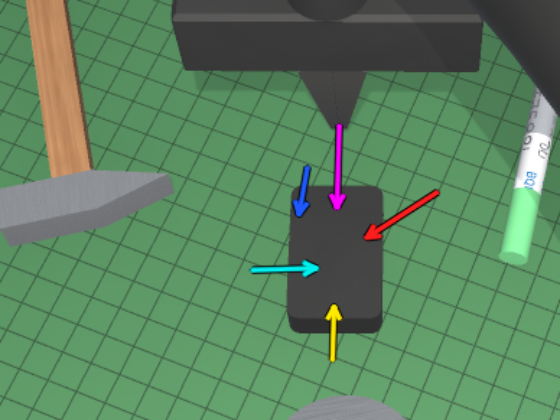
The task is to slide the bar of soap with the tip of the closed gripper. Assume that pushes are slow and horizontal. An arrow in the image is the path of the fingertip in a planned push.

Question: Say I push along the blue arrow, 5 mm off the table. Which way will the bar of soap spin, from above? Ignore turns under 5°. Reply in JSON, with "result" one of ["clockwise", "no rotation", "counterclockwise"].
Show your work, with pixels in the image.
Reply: The push goes from (307, 167) to (299, 214).
In the image, it goes mostly down.
The center of mass is at (336, 258). Projected to the push's height, it's at (336, 263).
The push's line passes left of the center of mass.
Pushing down, left of the center of mass, turns it counterclockwise.
Answer: {"result": "counterclockwise"}
